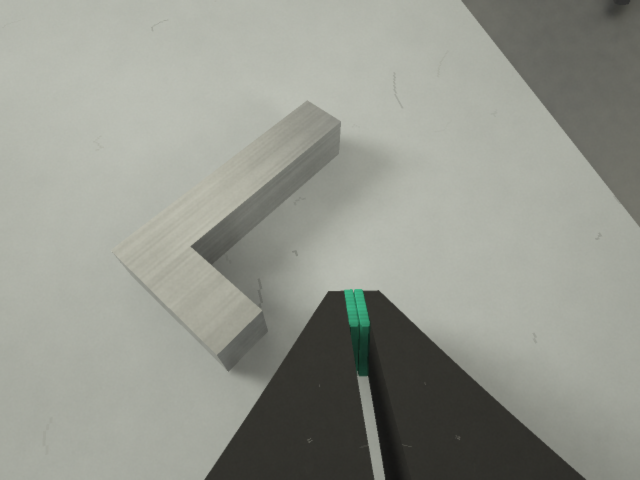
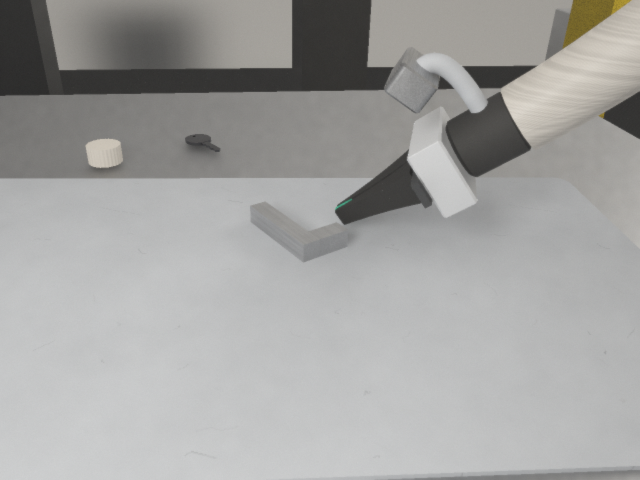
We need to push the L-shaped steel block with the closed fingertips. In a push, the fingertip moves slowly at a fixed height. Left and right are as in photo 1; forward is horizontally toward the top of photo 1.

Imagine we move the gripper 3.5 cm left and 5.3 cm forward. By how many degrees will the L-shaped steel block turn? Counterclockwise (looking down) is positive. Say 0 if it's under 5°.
27

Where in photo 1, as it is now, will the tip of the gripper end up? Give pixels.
(237, 158)

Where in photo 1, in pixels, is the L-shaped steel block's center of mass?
(233, 221)
